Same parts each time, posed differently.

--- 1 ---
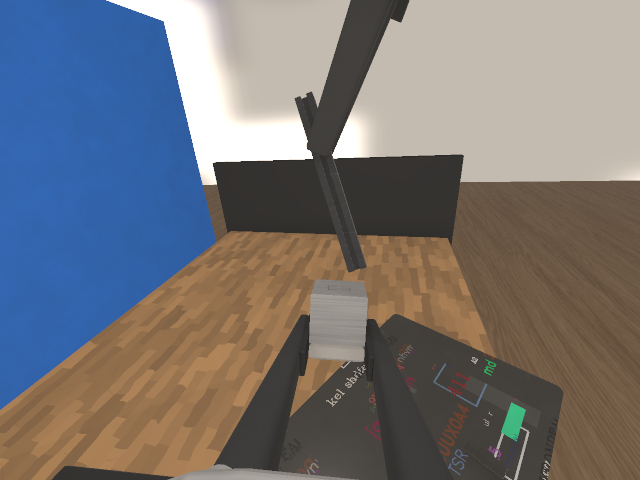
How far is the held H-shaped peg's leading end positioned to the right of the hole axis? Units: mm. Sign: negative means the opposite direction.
+7.4
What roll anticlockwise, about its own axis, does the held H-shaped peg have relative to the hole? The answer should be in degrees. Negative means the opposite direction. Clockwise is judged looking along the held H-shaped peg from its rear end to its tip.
-4
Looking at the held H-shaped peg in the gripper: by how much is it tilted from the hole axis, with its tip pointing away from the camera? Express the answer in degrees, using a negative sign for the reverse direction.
-6

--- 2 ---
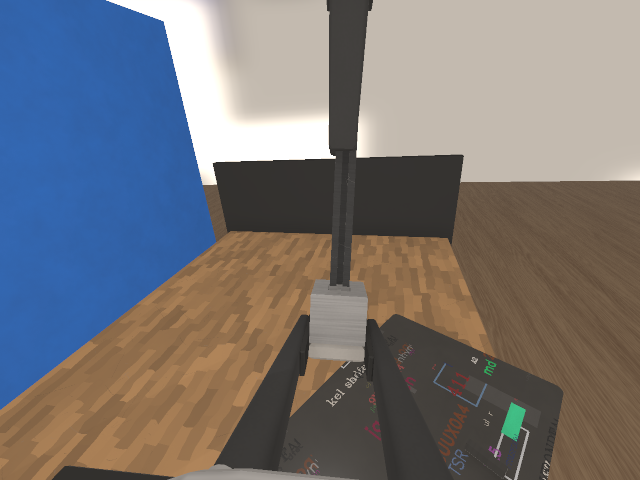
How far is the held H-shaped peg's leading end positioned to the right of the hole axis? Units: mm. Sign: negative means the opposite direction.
0.0
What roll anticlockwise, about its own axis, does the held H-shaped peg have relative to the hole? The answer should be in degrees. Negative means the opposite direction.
0
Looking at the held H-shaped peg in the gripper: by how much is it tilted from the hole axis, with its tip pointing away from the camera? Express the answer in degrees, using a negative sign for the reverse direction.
0

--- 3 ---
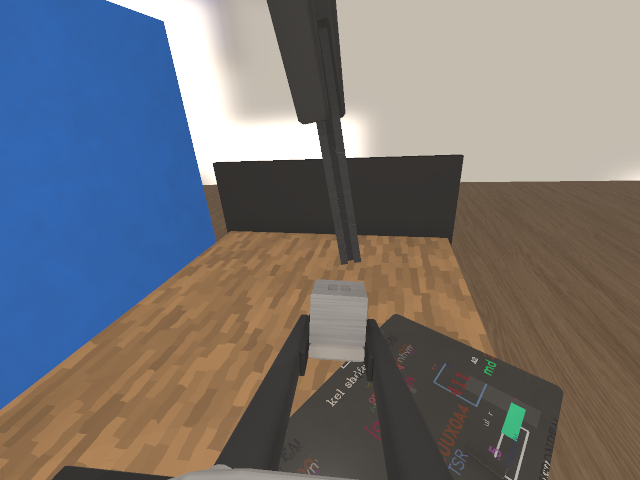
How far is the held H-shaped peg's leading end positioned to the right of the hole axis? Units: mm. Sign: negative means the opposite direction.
+4.0
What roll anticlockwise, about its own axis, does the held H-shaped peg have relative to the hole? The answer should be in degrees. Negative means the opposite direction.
+1
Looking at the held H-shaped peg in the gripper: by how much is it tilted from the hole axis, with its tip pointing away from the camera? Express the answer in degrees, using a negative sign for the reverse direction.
+14

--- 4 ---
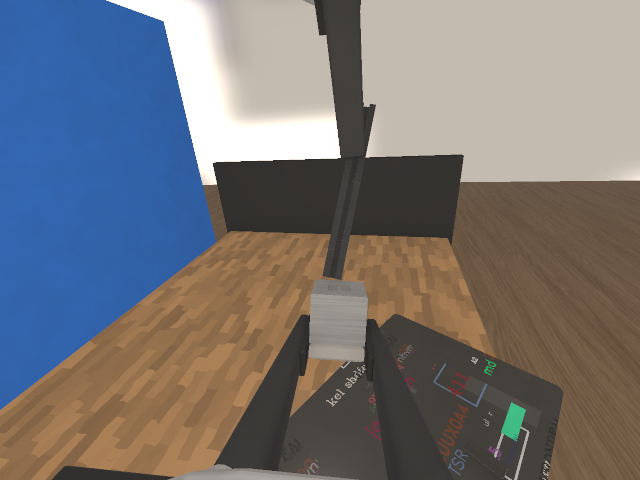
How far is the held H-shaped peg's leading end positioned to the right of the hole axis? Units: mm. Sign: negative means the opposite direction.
-3.4
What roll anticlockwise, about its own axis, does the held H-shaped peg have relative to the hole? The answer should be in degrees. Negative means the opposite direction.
0
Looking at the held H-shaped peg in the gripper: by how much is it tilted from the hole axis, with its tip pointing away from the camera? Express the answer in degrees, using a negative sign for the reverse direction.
-14

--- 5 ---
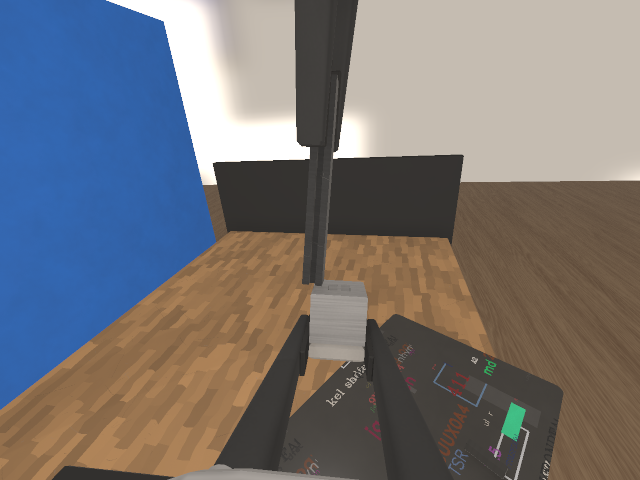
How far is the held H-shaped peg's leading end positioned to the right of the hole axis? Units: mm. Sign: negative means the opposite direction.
-10.9
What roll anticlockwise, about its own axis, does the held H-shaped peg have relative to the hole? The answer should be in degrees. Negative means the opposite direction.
-3
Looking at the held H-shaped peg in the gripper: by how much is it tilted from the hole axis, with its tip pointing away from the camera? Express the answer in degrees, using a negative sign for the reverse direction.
+2

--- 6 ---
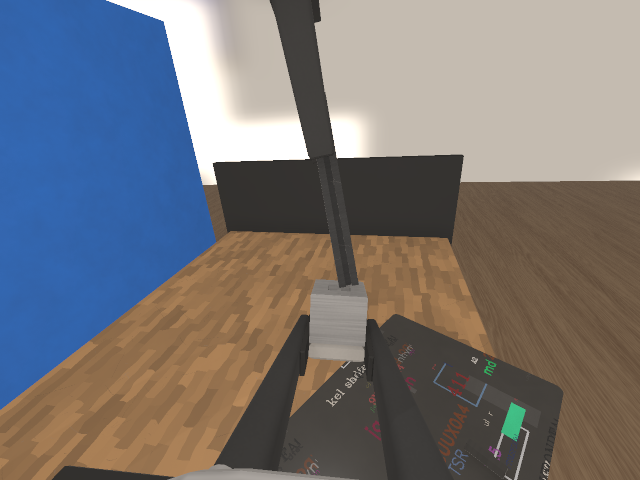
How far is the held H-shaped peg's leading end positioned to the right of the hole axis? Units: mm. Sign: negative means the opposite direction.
+3.7
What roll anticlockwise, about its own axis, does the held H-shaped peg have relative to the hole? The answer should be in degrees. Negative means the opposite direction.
+3
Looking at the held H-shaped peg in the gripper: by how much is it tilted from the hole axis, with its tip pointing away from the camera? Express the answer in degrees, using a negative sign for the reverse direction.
-5

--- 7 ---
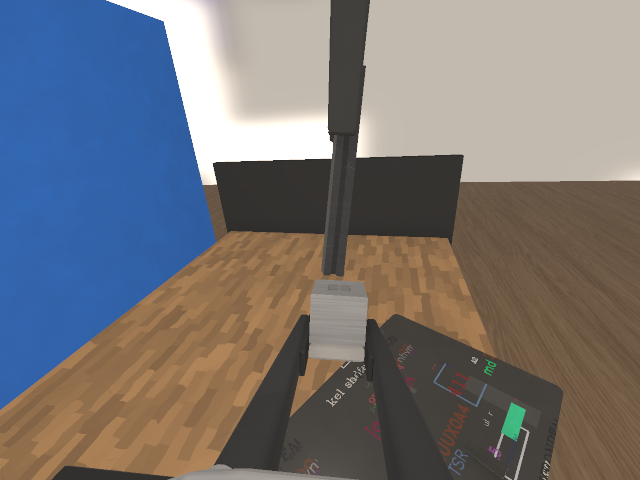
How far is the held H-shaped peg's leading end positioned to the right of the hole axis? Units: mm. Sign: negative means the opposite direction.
-3.3
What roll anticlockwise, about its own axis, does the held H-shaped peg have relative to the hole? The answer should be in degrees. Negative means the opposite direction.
+11
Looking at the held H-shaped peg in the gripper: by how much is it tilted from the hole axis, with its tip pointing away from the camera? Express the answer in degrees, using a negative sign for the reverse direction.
0
